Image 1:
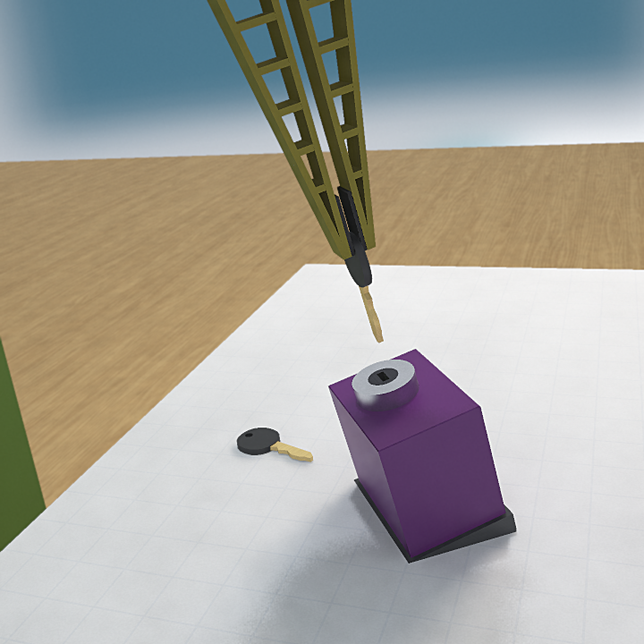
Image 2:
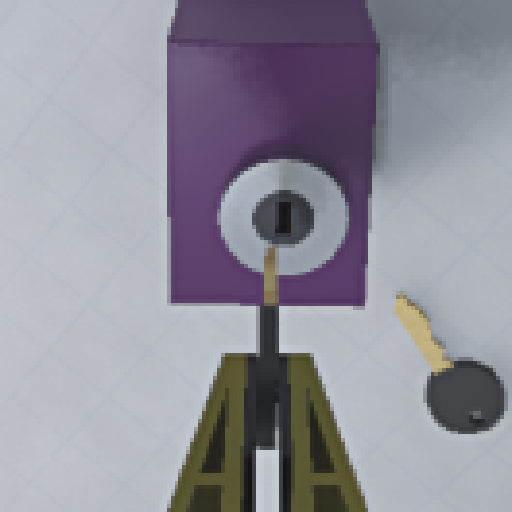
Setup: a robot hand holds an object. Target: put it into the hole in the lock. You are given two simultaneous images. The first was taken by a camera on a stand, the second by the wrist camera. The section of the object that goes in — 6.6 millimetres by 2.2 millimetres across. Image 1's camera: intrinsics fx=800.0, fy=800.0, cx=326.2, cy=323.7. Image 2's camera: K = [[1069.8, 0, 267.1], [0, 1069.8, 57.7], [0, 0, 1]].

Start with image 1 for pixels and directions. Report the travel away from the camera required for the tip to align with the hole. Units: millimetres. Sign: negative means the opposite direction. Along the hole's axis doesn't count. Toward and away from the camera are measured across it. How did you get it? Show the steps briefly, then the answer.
Image 1: tip at [380, 341], hole at [383, 376]
Image 2: tip at [271, 250], hole at [283, 218]
Let g be the gap along the axis, d the offset away from image 1's camera, and s the offset to the right in image 1
s ≈ 2.9 mm
In image 1 it looks 13.5 mm out along the axis: 0.87 g + 0.49 d = 13.5
In image 2 it looks 5.7 mm out along the axis: 0.45 g + 0.85 d - 0.27 s = 5.7
Solving: g = 16.0 mm, d = -0.8 mm
Final answer: 0.8

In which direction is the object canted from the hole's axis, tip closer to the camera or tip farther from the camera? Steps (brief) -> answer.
If it were straight, the object would be seen about 63° from end-on
It's seen about 69° from end-on
Its back end leans 69 - 63 = 6° farther from the camera, so its tip points closer to the camera
Final answer: Closer

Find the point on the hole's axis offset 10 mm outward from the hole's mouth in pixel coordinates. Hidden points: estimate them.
[376, 355]

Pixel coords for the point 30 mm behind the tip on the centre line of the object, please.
[359, 271]

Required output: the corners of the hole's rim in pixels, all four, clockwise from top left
[376, 374], [382, 371], [389, 378], [383, 381]

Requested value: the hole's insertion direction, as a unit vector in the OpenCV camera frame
[0.28, 0.86, 0.42]

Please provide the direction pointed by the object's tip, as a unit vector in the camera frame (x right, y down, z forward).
[0.29, 0.90, 0.33]

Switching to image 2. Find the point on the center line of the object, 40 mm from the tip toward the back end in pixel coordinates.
[267, 399]

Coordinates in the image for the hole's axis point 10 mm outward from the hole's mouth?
[284, 242]

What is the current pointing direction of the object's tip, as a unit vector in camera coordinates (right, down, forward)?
[0.02, -0.41, 0.91]

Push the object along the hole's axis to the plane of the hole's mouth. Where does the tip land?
[270, 211]

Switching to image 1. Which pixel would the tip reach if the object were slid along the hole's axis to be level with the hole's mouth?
[390, 375]

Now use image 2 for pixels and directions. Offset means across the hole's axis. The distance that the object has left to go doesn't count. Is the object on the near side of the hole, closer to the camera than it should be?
Yes

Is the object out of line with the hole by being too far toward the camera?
Yes
